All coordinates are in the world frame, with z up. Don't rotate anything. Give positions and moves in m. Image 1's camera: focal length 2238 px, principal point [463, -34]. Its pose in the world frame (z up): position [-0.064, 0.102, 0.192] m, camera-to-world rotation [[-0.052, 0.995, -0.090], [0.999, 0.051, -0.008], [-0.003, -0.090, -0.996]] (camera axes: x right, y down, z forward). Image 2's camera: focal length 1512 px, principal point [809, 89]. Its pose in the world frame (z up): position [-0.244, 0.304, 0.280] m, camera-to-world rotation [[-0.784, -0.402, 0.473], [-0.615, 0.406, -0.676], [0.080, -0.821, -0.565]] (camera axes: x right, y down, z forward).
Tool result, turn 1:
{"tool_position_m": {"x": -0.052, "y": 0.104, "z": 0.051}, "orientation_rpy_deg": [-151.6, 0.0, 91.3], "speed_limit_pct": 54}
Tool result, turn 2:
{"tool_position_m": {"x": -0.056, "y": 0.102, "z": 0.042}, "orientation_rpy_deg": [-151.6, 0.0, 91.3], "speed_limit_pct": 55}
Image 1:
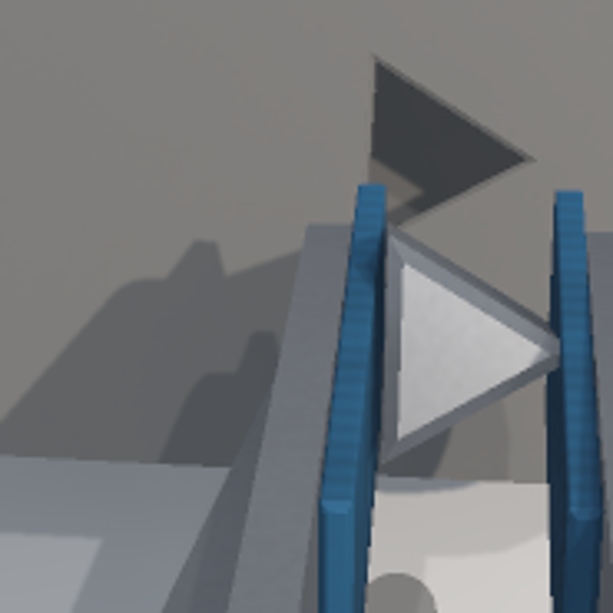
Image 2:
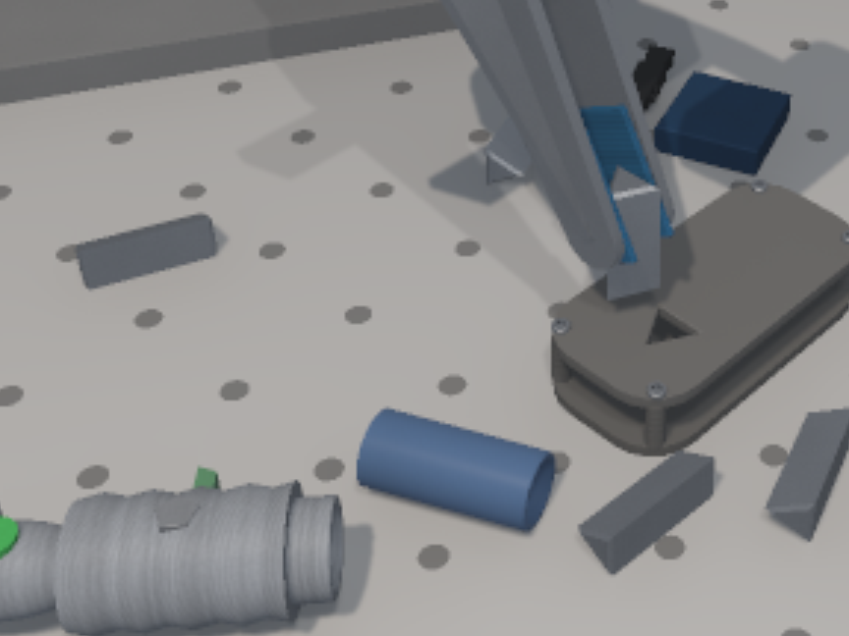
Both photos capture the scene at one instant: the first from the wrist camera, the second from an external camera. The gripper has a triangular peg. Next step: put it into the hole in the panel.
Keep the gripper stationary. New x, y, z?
{"x": -0.056, "y": 0.102, "z": 0.042}
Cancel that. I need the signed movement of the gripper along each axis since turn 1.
{"x": -0.004, "y": -0.002, "z": -0.009}
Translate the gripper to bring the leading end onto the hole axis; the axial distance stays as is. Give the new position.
{"x": -0.068, "y": 0.100, "z": 0.042}
